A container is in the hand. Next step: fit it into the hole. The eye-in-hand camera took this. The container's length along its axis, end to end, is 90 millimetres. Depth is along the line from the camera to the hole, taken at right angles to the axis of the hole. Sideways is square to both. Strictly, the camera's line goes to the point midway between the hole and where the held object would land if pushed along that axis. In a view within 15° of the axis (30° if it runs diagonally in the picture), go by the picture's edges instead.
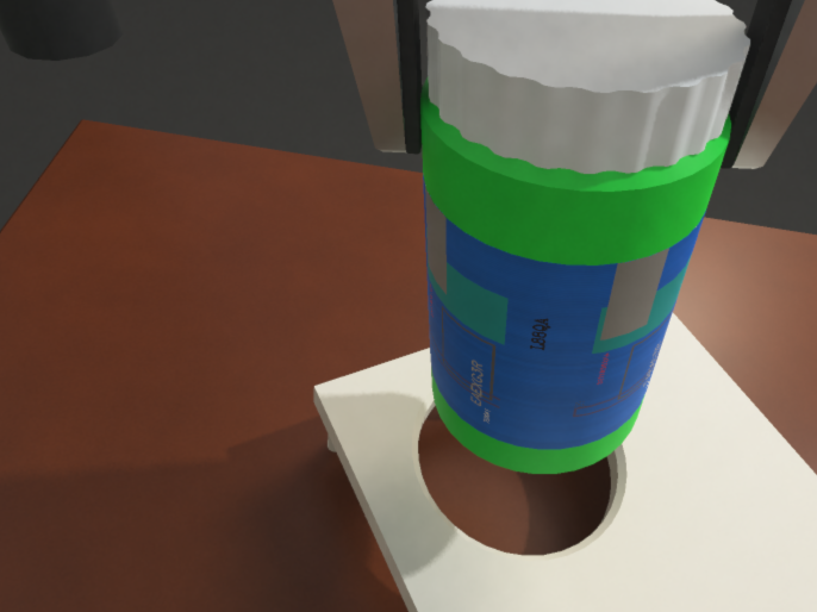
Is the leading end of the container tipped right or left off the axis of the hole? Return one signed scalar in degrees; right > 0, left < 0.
10

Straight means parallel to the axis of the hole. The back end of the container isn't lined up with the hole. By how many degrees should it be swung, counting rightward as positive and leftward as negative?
+10°

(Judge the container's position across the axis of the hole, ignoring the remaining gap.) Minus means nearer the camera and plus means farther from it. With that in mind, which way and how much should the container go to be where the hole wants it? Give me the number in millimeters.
+4.7 mm
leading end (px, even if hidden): (536, 384)
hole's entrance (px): (522, 448)
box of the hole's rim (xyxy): [419, 363, 620, 552]
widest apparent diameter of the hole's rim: 209 px
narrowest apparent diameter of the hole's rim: 179 px
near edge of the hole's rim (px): (480, 538)
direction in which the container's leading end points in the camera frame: [-0.06, 0.73, 0.68]
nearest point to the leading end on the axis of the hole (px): (556, 377)
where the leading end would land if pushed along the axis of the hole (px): (503, 455)
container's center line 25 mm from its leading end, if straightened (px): (565, 319)
